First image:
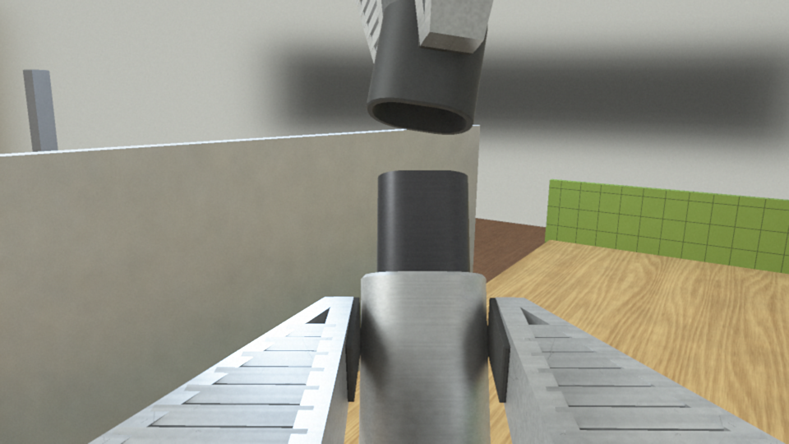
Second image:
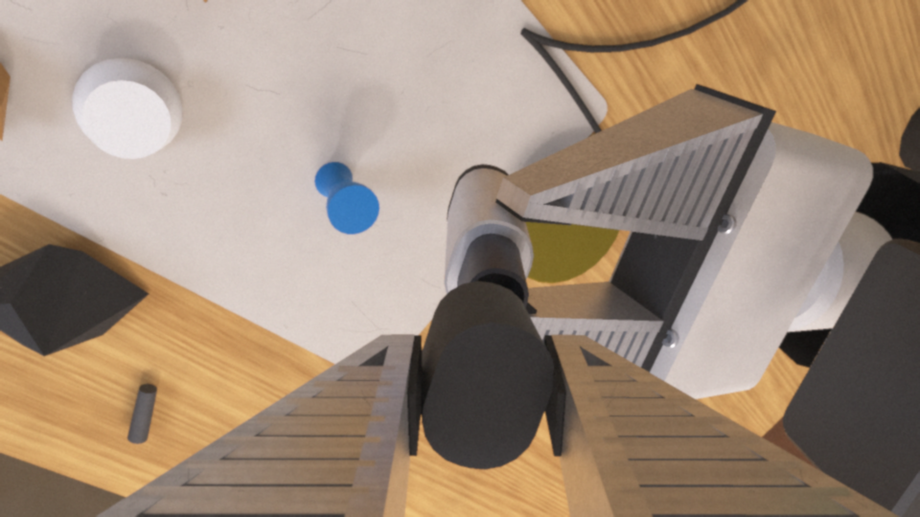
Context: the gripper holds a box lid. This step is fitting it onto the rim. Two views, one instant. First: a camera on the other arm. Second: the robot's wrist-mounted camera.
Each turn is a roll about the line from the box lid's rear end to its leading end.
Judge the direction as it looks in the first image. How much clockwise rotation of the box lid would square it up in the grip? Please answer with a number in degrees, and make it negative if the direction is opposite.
17.2
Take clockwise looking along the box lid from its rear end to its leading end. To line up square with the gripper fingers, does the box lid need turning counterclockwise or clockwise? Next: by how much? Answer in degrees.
counterclockwise, 17.2 degrees
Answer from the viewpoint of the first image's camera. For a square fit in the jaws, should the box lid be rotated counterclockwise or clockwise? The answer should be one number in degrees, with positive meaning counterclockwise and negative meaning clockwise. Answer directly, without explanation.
-17.2
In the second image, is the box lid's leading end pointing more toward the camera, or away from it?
away
